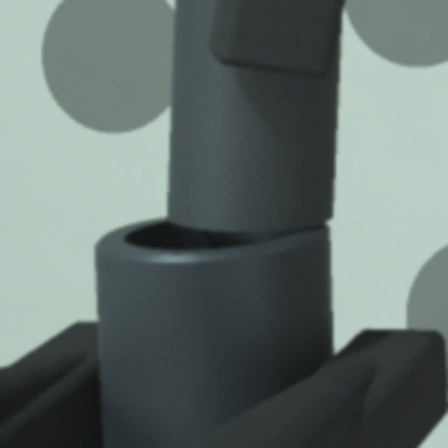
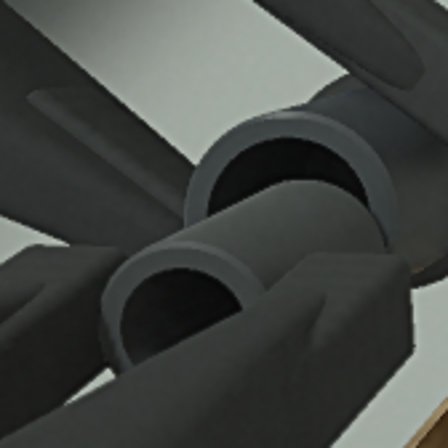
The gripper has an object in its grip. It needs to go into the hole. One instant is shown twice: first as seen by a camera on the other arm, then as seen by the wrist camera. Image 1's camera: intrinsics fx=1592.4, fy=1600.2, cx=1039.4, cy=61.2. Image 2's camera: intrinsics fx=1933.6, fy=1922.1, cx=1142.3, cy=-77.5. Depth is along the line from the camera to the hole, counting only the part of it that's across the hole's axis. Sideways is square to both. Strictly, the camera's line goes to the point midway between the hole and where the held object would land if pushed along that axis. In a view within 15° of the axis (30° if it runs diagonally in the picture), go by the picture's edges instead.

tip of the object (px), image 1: [251, 215]
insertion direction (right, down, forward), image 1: [-0.02, 0.99, 0.12]

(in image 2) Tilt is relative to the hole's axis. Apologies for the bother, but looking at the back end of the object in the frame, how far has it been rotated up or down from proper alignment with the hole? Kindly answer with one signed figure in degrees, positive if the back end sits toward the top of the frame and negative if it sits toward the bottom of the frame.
-3.6°

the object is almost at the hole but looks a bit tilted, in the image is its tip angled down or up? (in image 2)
its tip is angled up.
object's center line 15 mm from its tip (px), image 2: [199, 321]
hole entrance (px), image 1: [215, 231]

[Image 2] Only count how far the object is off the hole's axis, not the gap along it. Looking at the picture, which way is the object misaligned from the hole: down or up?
Down

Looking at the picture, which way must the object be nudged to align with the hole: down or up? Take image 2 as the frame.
Up
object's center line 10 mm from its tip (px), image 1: [257, 80]
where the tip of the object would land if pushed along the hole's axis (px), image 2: [310, 255]
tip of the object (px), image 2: [307, 256]
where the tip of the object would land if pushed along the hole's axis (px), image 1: [252, 223]
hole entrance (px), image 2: [288, 218]
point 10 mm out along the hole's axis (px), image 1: [210, 92]
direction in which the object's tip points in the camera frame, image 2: [0.01, -0.09, 1.00]
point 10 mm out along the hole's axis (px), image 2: [219, 245]

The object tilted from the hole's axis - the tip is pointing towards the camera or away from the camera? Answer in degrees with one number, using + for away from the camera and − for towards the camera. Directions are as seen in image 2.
-1.8

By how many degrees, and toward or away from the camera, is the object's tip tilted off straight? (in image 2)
1.8 degrees, toward the camera.

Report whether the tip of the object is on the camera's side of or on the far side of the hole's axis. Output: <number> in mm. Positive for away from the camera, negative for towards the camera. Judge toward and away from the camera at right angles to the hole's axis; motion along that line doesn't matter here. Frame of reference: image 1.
1.8

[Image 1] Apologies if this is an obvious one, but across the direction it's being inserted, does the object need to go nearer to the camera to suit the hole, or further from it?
nearer
